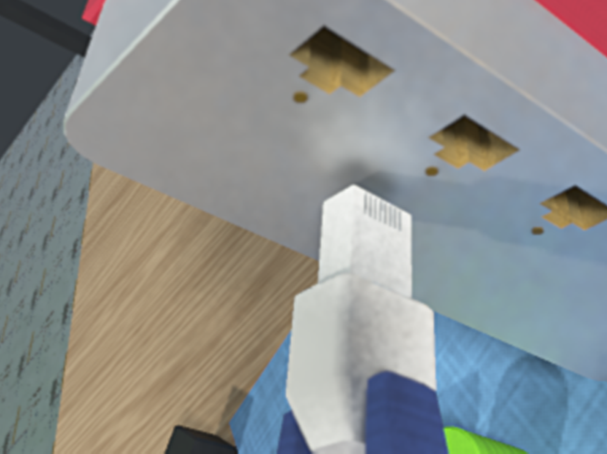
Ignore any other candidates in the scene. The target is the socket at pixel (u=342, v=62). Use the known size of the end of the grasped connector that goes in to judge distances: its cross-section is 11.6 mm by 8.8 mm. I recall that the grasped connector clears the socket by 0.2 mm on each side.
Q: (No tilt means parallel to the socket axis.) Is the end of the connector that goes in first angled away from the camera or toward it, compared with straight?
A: toward
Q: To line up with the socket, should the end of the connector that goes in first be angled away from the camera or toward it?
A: away
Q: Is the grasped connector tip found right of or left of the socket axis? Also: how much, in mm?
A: right, 3.4 mm
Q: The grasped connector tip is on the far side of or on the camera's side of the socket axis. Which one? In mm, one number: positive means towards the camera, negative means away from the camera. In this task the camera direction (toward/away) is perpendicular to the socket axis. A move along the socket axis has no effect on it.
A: -28.3
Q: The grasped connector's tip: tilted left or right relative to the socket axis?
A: right
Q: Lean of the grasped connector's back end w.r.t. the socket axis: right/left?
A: left
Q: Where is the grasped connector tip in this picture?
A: [367, 207]
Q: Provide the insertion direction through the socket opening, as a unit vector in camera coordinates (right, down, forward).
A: [0.00, -0.73, 0.69]
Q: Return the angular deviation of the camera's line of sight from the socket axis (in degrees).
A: 46 degrees
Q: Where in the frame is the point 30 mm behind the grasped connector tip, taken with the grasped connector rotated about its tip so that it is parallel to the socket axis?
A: [369, 414]
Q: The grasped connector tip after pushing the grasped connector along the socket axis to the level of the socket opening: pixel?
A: [367, 192]
